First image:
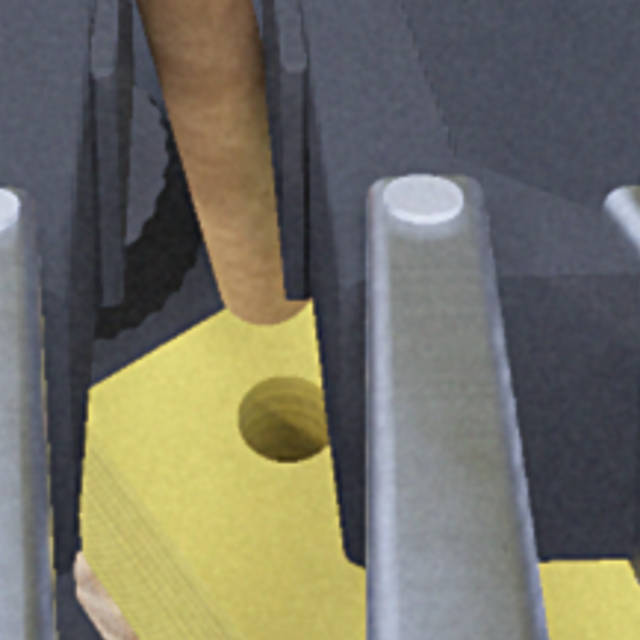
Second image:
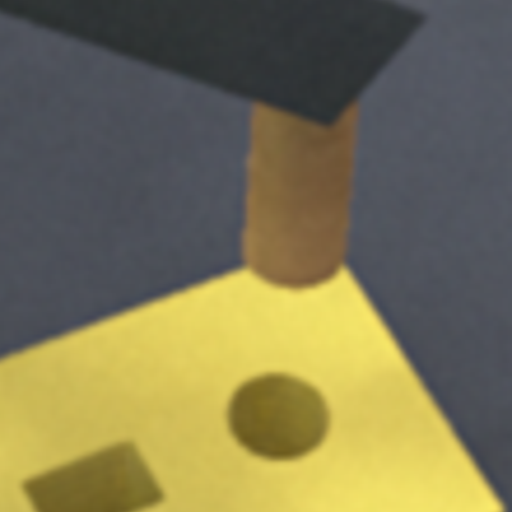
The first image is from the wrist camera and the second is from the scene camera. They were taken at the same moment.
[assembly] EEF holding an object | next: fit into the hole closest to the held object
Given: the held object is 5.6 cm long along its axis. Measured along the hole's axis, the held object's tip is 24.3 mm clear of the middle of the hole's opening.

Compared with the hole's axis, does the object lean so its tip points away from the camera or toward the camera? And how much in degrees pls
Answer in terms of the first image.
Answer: away, 6°
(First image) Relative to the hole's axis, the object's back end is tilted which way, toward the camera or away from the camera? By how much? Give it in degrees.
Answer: toward, 6°
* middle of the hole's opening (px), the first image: [286, 418]
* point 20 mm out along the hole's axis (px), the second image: [307, 300]
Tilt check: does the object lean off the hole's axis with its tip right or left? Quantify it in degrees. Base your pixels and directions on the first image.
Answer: right, 9°
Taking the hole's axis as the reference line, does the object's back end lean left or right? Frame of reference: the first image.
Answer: left
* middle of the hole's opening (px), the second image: [278, 416]
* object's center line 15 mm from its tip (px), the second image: [303, 139]
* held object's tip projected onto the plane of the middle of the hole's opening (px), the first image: [268, 435]
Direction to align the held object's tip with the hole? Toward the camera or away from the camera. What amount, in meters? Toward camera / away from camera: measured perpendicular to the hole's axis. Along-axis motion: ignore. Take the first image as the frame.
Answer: away, 0.0021 m
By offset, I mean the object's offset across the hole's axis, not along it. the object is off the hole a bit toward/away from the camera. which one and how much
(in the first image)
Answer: toward, 2.1 mm
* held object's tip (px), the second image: [294, 254]
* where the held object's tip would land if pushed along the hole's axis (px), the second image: [260, 396]
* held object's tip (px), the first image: [268, 281]
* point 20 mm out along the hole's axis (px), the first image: [288, 292]
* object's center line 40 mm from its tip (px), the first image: [198, 17]
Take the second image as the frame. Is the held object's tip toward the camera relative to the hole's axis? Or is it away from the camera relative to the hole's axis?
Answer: away
